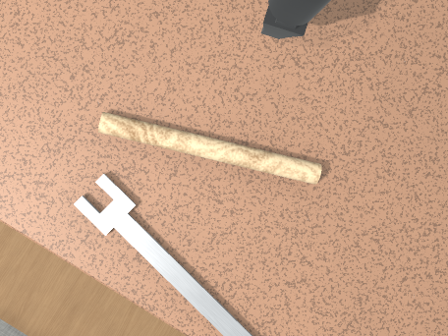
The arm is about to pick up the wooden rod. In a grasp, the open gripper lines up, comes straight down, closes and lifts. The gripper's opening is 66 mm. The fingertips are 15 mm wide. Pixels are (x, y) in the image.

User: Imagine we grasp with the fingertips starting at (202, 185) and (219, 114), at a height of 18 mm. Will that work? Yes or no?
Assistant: No
